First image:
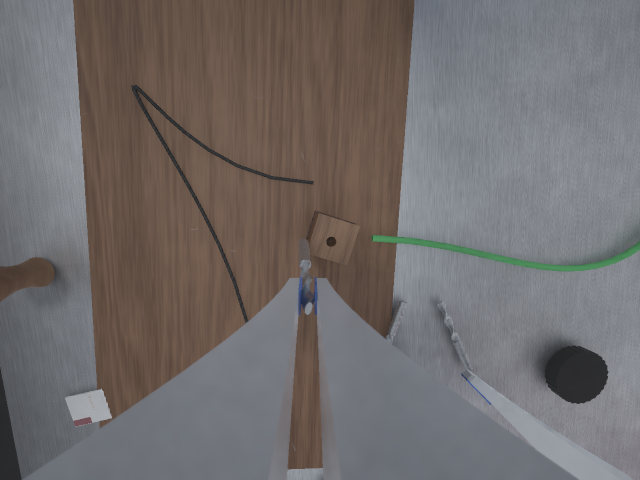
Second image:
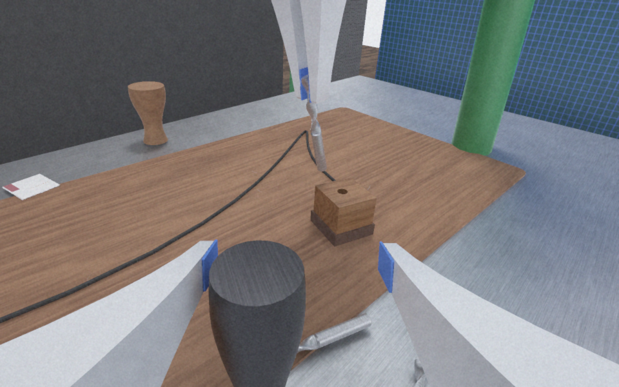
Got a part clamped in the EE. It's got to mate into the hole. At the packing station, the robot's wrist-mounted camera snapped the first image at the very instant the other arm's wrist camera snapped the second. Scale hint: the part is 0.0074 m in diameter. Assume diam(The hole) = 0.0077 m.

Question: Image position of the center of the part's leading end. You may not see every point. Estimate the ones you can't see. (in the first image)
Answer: [303, 242]
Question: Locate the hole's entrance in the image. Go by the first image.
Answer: [331, 241]
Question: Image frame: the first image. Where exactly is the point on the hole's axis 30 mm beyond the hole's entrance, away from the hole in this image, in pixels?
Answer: [337, 247]
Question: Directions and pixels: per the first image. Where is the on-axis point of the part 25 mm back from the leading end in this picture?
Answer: [304, 259]
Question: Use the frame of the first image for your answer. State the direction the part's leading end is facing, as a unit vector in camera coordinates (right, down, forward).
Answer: [-0.08, -0.41, 0.91]
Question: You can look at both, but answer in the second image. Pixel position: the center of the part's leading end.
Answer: [322, 168]
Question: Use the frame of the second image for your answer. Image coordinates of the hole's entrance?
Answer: [342, 191]
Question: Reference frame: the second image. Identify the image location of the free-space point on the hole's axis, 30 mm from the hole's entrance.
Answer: [346, 153]
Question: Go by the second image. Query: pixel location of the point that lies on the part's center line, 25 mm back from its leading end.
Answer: [317, 141]
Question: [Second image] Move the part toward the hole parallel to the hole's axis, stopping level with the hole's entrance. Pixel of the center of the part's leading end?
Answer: [321, 180]
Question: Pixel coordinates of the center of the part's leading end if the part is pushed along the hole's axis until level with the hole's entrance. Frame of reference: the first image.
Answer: [303, 241]
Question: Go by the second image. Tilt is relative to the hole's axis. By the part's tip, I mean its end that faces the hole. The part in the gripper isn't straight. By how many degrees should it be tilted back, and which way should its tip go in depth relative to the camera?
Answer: 14.0°, tip toward the camera
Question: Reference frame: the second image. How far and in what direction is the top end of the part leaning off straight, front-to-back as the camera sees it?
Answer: 14.0° toward the camera
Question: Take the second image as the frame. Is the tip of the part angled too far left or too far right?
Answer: Too far right
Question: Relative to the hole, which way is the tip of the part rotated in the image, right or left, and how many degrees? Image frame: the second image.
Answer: Right, 10.3 degrees
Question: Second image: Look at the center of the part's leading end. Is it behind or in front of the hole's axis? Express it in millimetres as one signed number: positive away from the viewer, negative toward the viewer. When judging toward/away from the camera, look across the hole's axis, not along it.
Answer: +13.6
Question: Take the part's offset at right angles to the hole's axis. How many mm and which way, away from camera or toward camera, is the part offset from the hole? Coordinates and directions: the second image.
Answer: 13.6 mm away from the camera.
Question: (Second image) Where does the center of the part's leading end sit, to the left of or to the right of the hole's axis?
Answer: Left
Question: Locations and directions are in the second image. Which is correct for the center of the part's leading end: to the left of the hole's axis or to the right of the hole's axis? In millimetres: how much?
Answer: Left, 16.4 mm
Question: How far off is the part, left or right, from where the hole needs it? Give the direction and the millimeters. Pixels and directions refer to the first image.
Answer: 21.3 mm left
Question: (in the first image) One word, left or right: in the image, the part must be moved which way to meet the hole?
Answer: right
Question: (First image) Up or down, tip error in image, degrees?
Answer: Up 17.4°
